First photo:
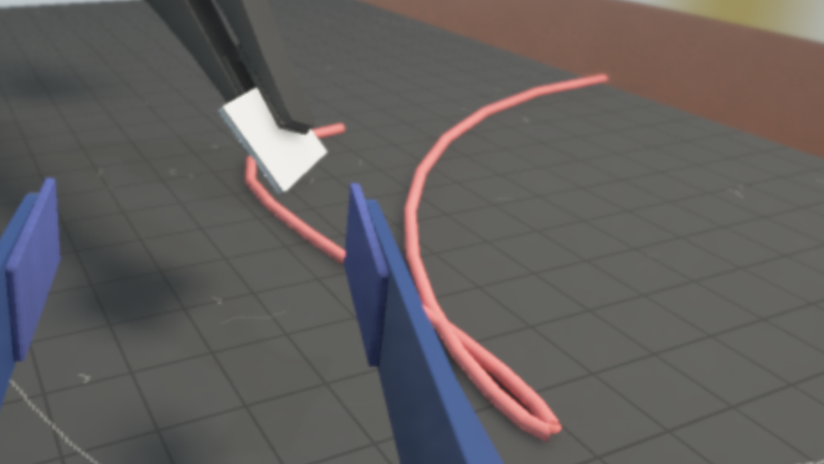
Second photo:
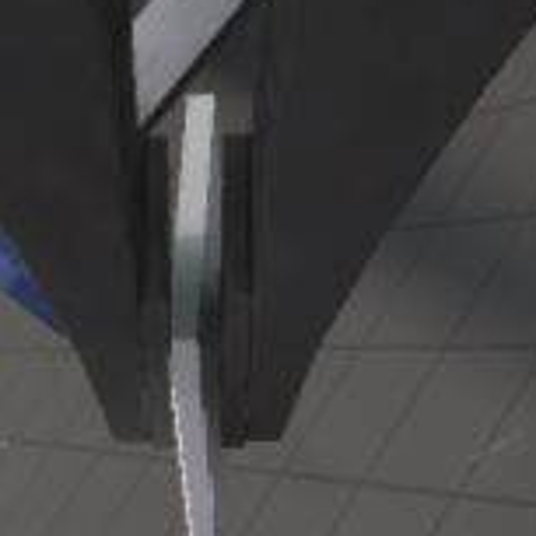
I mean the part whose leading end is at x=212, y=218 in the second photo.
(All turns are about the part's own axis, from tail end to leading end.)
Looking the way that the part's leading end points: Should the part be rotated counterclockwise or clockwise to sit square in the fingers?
clockwise
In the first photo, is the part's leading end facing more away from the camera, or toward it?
toward
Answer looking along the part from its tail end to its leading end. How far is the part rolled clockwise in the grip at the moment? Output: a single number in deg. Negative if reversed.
-5
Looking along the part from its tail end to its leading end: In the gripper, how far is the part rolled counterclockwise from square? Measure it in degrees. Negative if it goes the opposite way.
5
